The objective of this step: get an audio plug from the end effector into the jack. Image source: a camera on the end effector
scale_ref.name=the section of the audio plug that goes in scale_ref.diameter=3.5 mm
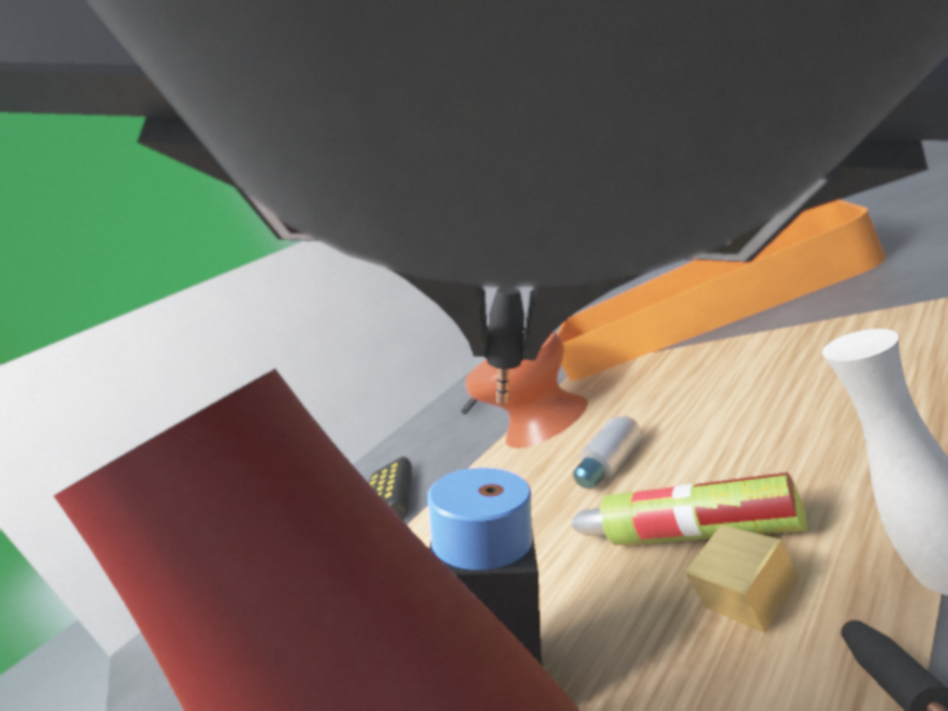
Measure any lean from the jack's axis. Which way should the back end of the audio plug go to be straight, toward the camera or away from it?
Away from the camera, by 12°.
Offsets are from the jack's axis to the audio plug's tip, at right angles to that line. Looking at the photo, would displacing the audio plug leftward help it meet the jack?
Yes
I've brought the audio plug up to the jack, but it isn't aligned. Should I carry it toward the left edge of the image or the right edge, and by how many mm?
The left edge, 5 mm
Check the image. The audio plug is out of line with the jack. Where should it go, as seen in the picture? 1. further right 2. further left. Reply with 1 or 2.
2
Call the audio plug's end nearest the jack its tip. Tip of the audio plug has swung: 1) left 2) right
1
